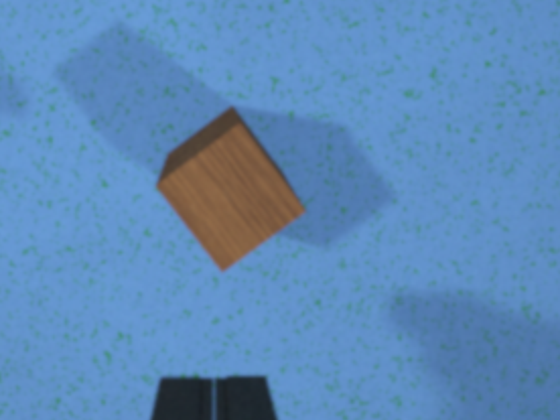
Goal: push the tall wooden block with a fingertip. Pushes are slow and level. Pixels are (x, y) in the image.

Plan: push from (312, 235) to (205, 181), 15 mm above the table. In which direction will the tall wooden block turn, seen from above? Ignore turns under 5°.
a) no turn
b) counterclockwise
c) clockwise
c
